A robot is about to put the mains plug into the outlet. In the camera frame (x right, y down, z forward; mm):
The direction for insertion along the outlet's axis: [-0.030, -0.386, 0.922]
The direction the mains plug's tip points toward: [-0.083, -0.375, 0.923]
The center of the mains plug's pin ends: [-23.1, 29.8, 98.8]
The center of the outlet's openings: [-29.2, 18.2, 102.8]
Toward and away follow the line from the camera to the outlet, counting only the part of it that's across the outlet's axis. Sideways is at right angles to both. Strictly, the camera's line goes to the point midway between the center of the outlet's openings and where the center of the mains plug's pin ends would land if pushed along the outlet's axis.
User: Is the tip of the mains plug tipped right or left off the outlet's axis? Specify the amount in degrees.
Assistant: 2.6° left
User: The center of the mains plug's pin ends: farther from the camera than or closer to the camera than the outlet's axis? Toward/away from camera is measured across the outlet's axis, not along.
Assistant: Farther
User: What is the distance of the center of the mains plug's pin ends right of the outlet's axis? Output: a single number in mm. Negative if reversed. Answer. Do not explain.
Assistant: 8.8
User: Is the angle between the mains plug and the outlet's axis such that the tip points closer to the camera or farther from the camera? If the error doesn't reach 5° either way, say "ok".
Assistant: ok
